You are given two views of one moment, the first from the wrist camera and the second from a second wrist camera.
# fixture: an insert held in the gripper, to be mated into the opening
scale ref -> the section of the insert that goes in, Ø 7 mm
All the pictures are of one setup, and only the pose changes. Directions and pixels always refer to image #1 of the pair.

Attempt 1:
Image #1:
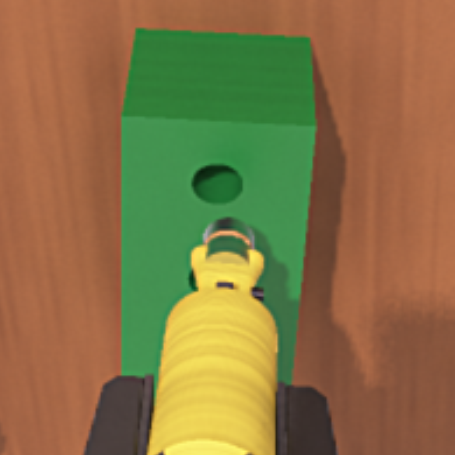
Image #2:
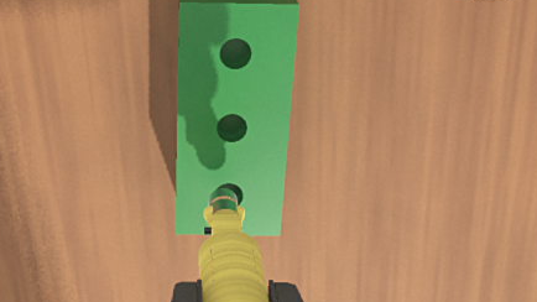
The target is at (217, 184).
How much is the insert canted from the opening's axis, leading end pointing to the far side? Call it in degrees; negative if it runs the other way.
9

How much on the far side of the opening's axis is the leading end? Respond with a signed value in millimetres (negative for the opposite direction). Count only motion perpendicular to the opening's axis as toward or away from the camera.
3
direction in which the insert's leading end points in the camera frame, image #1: [0.09, -0.34, 0.94]

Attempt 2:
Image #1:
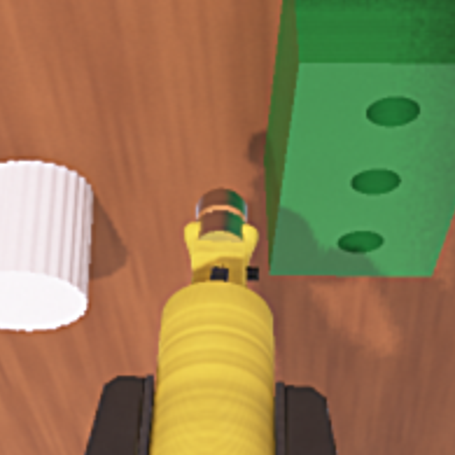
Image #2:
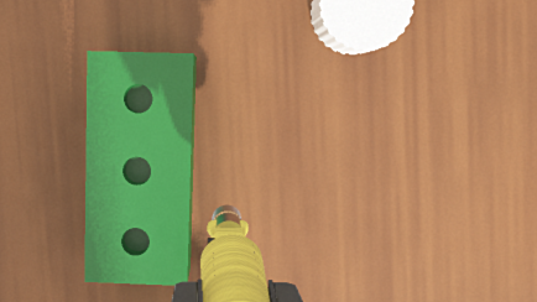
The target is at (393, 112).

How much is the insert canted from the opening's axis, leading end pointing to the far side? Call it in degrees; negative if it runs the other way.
19

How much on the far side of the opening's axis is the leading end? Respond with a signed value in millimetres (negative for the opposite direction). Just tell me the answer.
6
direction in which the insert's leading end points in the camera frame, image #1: [0.06, -0.48, 0.87]

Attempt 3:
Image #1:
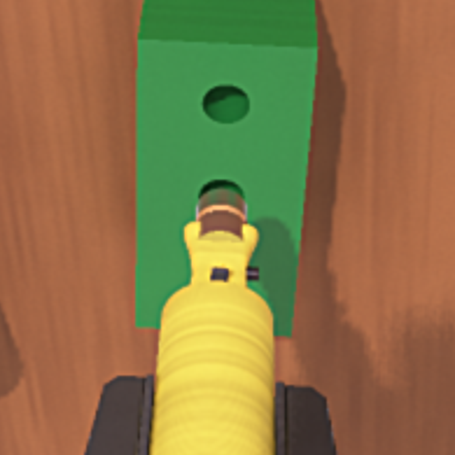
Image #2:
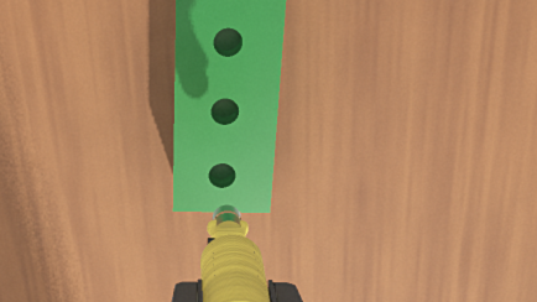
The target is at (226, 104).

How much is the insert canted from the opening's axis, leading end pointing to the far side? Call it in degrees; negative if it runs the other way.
0

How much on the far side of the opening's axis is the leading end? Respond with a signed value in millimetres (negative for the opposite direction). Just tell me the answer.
0
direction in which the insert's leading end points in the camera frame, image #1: [0.06, -0.48, 0.87]

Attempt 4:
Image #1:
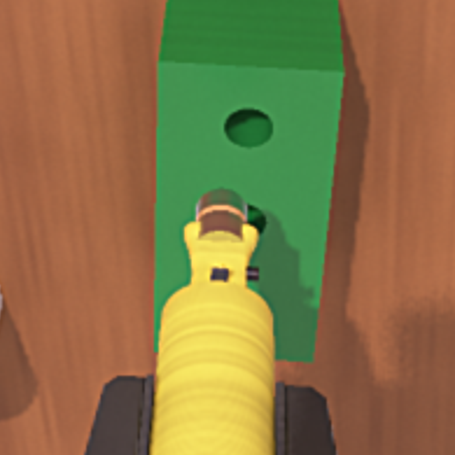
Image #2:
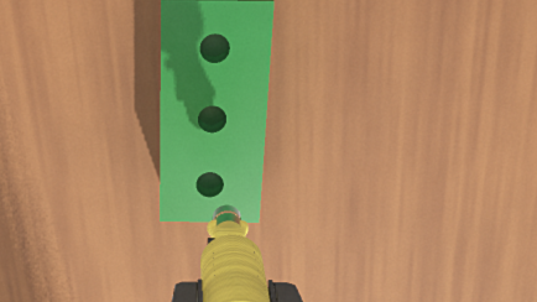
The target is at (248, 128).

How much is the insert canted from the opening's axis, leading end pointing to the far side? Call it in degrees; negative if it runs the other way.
0

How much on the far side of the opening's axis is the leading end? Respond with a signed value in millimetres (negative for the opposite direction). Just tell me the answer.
0
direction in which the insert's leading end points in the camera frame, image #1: [0.06, -0.48, 0.87]

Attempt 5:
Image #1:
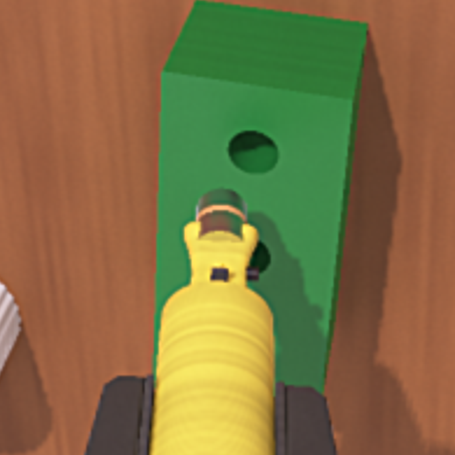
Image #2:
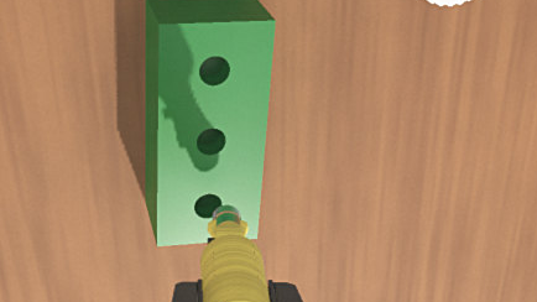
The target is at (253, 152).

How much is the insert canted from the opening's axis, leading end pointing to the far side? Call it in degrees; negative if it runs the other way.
-2

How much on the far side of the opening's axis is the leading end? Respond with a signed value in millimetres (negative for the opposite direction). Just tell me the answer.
3
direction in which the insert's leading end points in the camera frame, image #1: [0.06, -0.48, 0.87]

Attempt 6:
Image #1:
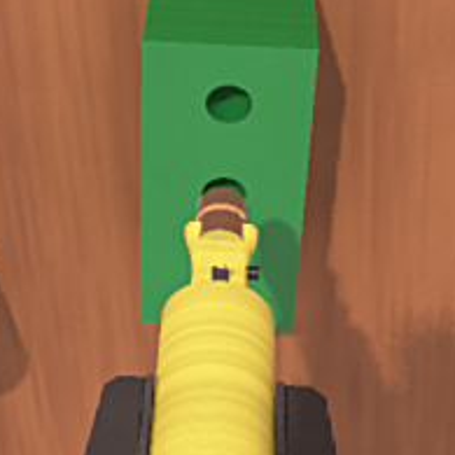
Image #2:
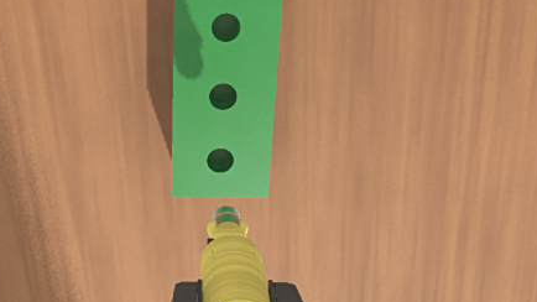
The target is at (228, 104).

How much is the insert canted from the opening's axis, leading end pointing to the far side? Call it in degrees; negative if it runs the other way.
0

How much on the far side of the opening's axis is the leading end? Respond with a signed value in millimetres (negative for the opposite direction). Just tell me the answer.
-3
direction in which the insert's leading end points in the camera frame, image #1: [0.07, -0.49, 0.87]
